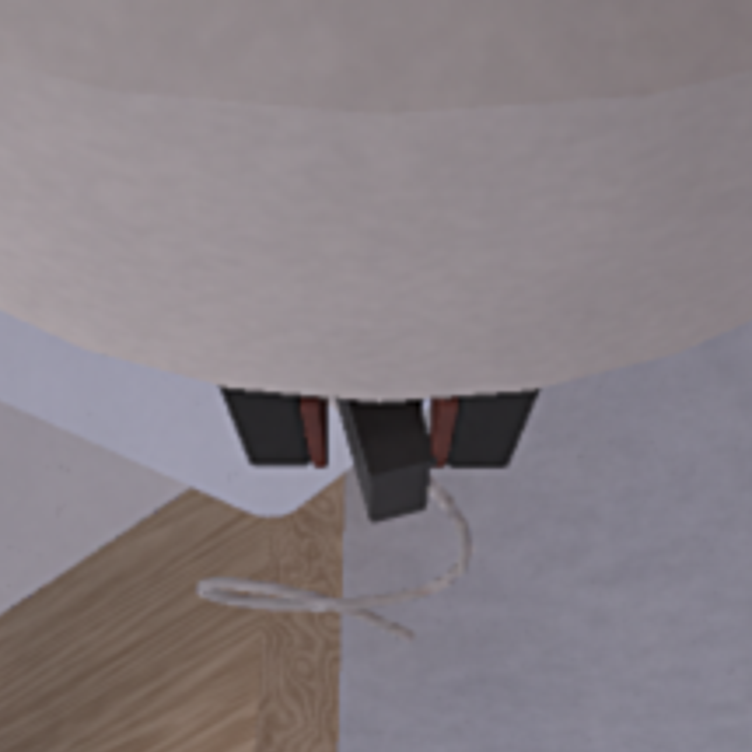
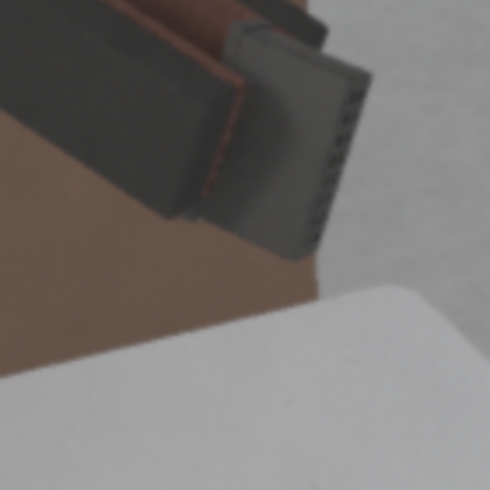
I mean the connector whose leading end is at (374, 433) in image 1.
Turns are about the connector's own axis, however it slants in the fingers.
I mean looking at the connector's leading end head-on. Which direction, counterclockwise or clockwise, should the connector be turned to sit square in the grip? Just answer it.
Counterclockwise
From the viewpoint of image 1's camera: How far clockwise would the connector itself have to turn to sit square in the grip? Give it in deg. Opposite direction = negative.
15.3
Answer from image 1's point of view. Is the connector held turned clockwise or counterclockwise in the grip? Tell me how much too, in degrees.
Counterclockwise, 15.3 deg
